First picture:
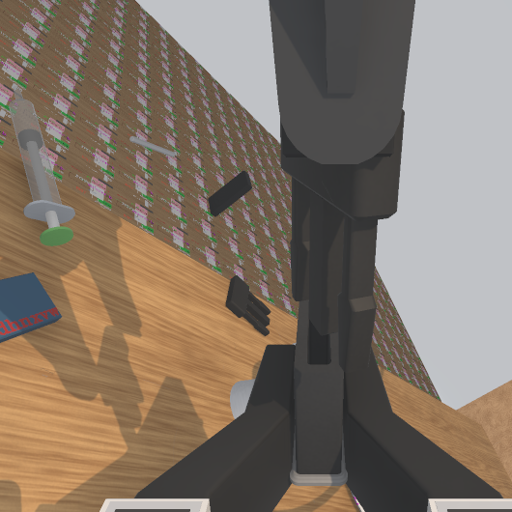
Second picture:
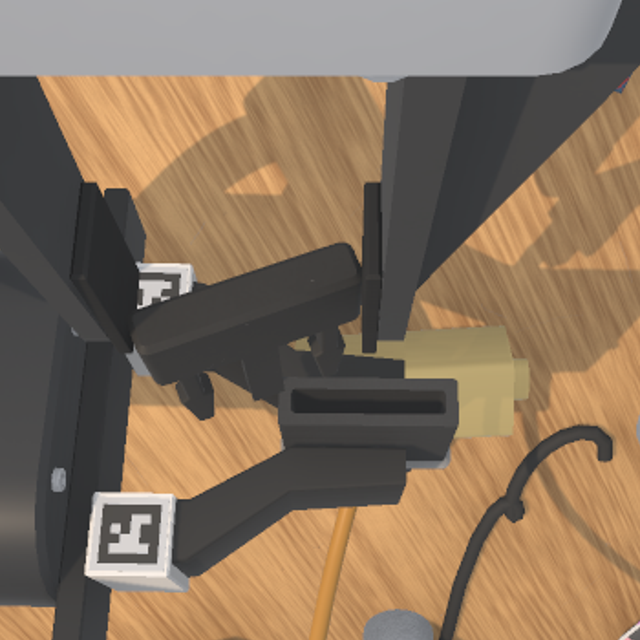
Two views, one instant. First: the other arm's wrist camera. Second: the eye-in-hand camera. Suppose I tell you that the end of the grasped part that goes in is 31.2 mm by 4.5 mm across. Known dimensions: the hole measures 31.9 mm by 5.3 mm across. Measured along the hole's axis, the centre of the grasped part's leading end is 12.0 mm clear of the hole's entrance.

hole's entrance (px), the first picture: [318, 322]
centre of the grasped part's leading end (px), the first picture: [325, 326]
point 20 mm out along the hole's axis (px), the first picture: [318, 246]
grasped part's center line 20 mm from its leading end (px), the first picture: [327, 228]
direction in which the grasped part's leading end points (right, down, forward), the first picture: [-0.02, 0.95, 0.33]
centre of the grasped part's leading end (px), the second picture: [265, 386]
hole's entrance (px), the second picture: [368, 401]
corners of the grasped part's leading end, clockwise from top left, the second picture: [192, 400], [330, 352], [338, 373], [199, 421]
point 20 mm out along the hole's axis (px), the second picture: [371, 367]
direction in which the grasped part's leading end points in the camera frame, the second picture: [-0.02, 0.31, 0.95]
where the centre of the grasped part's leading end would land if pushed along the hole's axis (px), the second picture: [270, 406]
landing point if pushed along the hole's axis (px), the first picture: [324, 377]

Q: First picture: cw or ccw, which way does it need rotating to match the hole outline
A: cw

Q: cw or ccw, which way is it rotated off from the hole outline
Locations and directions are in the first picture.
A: ccw

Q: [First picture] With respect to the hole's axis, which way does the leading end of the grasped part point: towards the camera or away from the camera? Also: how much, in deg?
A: 1° towards

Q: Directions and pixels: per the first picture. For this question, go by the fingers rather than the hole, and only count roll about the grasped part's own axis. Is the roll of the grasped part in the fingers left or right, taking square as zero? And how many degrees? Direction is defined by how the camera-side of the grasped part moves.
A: 21° right

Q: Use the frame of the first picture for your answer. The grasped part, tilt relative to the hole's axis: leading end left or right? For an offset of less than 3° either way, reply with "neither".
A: neither

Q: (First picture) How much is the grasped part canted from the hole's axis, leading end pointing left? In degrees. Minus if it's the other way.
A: 1

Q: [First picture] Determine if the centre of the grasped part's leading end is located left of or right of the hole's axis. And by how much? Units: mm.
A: 1 mm right

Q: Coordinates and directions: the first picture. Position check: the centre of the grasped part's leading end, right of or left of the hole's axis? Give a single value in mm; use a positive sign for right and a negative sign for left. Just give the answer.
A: 1

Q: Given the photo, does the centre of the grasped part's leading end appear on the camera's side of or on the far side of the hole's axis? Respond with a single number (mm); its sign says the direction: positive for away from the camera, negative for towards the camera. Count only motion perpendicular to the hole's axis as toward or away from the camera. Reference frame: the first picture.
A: -20
